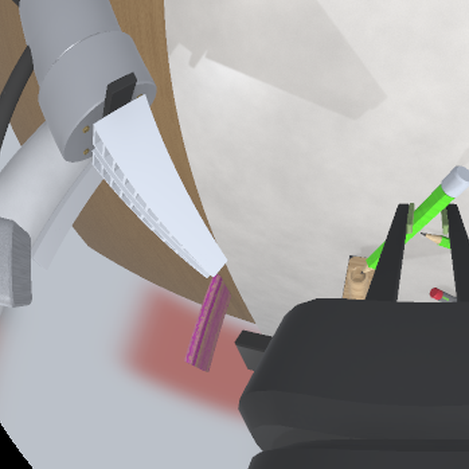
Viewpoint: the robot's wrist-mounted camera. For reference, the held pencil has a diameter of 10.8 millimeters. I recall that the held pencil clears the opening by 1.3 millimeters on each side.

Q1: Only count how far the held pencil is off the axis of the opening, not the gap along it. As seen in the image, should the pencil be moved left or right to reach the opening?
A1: Left
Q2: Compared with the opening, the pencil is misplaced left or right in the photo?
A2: Right
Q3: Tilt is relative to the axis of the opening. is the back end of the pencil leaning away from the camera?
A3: no
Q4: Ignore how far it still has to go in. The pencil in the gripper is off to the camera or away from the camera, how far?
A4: To the camera, 20 mm.
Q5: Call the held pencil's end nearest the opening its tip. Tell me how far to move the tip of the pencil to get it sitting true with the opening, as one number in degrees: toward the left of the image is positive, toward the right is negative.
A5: -21°
